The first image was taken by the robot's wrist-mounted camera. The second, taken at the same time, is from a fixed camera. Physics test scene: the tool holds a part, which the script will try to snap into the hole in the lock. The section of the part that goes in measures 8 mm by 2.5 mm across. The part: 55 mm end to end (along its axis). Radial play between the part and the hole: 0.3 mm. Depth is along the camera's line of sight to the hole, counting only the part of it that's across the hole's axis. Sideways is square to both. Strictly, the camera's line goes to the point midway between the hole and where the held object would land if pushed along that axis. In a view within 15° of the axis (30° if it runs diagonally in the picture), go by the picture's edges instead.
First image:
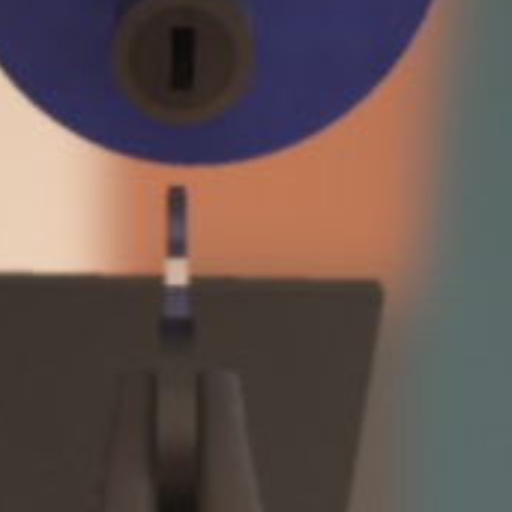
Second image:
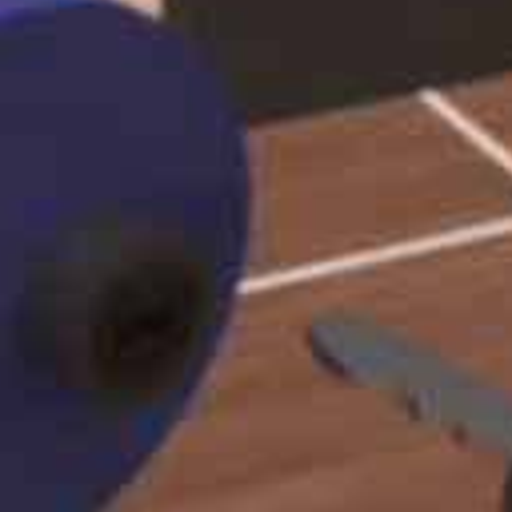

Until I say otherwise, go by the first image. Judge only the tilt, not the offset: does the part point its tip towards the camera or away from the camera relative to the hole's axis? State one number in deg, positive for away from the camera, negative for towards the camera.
-1

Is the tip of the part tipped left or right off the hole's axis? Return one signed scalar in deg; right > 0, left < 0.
0

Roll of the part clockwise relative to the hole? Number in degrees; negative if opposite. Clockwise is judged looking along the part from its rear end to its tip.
-2

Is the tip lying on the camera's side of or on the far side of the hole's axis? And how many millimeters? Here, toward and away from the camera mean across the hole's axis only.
13 mm to the far side

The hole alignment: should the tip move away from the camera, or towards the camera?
towards

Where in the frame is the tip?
[176, 193]

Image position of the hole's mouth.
[182, 60]

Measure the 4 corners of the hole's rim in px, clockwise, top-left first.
[171, 26], [196, 27], [193, 91], [169, 91]

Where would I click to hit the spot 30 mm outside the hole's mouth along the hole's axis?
[183, 203]

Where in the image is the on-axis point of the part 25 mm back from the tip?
[176, 326]

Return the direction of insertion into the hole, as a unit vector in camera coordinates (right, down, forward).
[0.00, -0.77, 0.64]

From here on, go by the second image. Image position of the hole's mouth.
[145, 325]

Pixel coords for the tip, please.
[315, 326]

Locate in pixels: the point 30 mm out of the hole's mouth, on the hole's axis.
[362, 461]

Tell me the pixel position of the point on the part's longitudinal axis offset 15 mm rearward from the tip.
[426, 391]

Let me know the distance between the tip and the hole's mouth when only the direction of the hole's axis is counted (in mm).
10

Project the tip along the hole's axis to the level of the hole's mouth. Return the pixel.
[245, 285]

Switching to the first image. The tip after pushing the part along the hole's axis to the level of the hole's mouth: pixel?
[176, 149]

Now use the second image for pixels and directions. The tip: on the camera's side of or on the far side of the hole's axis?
far side

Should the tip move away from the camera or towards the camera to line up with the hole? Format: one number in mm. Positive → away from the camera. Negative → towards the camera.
-10
